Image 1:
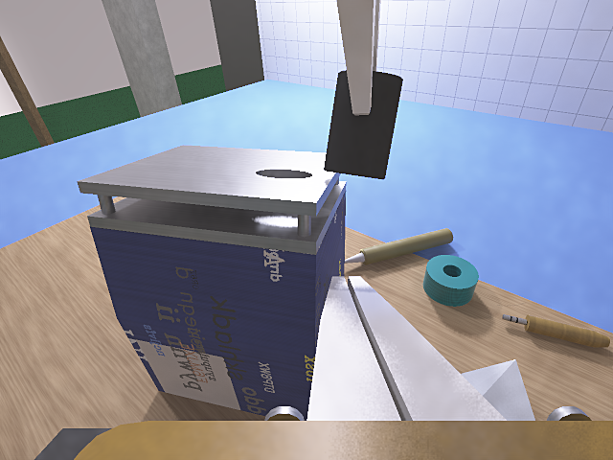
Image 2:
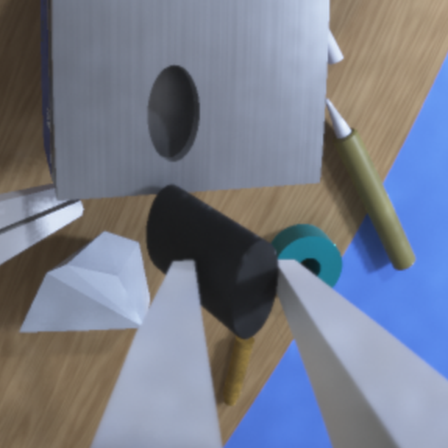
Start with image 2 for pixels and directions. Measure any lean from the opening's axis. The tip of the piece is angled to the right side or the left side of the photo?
It is angled to the left side.
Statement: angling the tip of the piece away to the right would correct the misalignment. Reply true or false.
true
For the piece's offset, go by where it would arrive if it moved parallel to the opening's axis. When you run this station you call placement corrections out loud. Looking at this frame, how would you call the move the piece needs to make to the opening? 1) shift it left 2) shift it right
2
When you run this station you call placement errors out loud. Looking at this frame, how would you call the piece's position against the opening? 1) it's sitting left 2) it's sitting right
1
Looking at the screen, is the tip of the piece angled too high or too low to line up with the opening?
Too high
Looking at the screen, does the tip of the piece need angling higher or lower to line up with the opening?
Lower
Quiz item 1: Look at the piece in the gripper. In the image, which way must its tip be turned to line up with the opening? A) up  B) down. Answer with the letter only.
B
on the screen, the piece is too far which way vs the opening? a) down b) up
a
